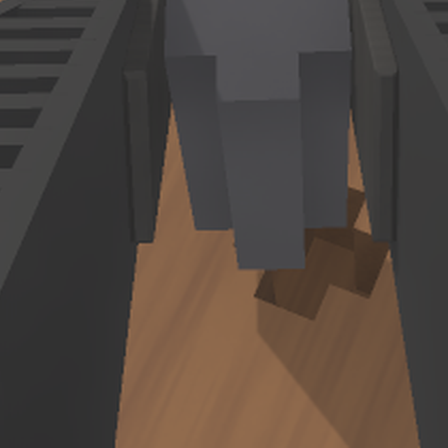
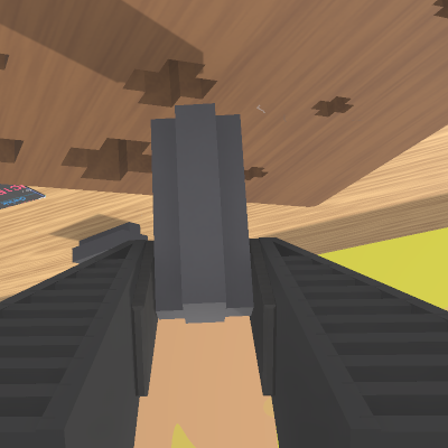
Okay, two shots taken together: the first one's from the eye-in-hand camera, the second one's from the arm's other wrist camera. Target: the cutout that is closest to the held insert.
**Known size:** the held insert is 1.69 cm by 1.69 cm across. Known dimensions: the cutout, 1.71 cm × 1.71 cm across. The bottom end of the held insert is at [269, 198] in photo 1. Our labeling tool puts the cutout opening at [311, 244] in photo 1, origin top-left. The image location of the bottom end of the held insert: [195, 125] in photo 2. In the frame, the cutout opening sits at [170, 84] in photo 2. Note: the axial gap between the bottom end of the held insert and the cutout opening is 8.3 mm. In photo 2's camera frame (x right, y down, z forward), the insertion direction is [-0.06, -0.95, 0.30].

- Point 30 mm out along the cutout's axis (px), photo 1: [298, 115]
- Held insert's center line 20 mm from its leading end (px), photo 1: [263, 111]
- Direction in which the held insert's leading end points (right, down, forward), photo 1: [0.09, 0.60, 0.79]
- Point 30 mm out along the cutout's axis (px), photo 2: [181, 230]
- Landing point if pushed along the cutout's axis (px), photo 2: [192, 87]
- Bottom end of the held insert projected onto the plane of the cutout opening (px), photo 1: [274, 230]
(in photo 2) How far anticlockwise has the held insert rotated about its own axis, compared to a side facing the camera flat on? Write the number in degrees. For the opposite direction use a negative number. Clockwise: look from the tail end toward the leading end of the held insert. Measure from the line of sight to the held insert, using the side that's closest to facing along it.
0
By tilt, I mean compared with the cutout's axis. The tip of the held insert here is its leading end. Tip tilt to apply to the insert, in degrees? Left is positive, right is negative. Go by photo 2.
+2°
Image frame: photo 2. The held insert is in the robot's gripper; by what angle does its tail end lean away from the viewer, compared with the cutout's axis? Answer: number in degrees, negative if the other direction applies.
-1
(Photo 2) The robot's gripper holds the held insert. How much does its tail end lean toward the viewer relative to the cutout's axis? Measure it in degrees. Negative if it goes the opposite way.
1
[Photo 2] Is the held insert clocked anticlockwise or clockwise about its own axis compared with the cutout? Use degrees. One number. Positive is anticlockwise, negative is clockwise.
24
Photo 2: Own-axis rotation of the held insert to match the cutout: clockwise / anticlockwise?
Clockwise
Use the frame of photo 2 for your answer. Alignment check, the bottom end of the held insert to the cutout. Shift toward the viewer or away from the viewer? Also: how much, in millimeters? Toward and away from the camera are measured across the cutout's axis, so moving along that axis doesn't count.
Toward, 1.9 mm
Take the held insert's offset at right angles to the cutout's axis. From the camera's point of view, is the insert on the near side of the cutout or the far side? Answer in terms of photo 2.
The far side.
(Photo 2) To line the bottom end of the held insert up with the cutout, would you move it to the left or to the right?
Left
